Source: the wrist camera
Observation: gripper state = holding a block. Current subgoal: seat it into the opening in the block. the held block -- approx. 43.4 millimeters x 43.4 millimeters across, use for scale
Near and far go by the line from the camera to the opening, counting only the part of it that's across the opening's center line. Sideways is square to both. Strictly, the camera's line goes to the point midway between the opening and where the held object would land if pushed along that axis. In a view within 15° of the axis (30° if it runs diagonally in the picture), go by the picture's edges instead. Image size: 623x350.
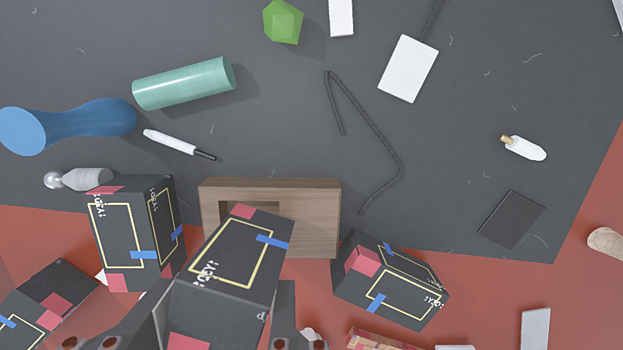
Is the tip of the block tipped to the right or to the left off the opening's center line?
right
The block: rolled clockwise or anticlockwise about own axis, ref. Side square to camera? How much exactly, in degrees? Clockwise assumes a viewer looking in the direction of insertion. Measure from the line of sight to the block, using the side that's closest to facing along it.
anticlockwise, 9°
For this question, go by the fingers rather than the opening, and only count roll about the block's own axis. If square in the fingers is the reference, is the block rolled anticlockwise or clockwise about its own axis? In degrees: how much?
clockwise, 16°
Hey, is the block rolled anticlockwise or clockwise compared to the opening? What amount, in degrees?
clockwise, 16°
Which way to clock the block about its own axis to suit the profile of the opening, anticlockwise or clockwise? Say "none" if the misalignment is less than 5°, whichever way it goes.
anticlockwise
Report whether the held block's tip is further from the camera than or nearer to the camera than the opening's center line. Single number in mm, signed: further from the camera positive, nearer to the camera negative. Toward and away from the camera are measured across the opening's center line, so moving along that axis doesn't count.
-3.9
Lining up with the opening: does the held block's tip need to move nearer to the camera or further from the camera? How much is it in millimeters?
further, 3.9 mm
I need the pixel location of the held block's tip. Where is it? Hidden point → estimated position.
(259, 236)
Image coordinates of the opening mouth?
(250, 228)
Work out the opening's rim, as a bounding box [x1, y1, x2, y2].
[218, 200, 280, 253]
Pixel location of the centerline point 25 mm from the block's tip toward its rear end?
(250, 255)
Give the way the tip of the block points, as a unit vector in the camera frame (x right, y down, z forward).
[0.07, -0.30, 0.95]
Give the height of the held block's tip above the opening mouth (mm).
13.1 mm
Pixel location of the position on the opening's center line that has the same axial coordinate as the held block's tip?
(246, 236)
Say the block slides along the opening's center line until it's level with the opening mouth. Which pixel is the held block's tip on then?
(262, 227)
